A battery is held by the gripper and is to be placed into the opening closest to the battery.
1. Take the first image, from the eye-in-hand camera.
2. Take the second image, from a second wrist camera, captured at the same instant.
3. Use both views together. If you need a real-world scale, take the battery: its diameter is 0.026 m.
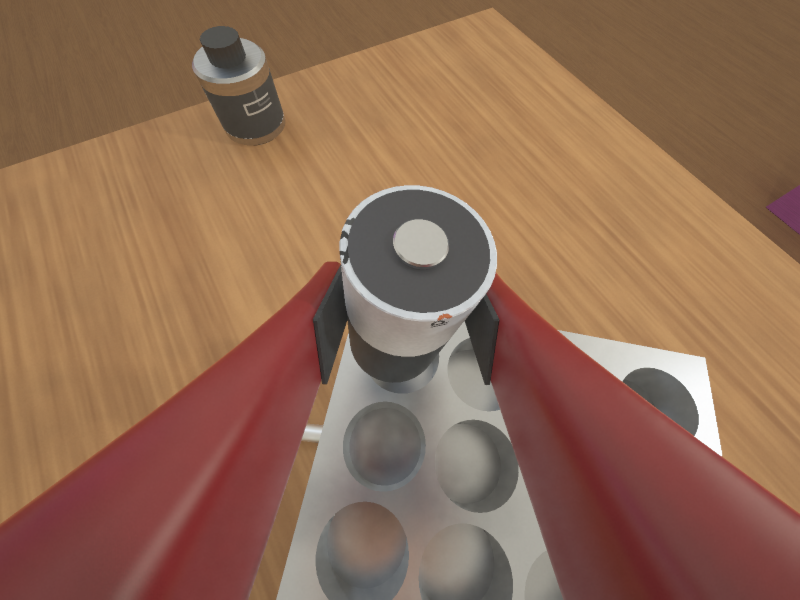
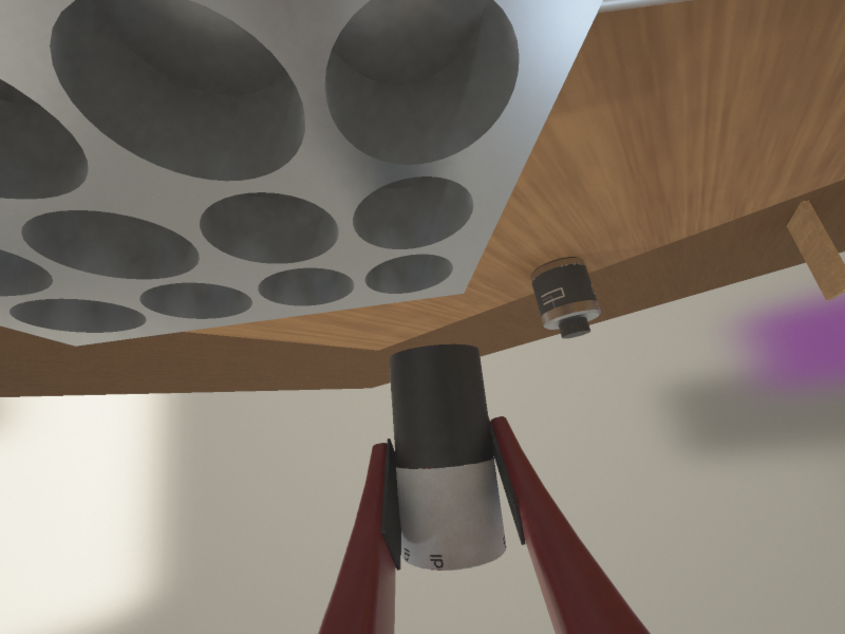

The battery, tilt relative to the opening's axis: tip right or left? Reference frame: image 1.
left
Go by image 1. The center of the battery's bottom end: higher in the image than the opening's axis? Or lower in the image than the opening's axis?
lower
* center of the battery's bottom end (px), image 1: [393, 339]
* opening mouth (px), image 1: [401, 355]
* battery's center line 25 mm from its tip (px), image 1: [403, 306]
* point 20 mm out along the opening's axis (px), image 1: [403, 339]
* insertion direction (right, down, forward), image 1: [-0.03, 0.40, 0.92]
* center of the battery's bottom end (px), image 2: [433, 353]
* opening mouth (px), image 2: [409, 276]
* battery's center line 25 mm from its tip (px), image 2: [443, 445]
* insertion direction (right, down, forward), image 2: [-0.17, -0.94, 0.28]
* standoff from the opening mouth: 26.4 mm
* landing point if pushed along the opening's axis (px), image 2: [418, 271]
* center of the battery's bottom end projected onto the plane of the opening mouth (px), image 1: [393, 360]
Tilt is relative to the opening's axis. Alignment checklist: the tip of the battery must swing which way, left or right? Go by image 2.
left
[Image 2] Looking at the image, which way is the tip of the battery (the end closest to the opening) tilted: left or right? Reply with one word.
right
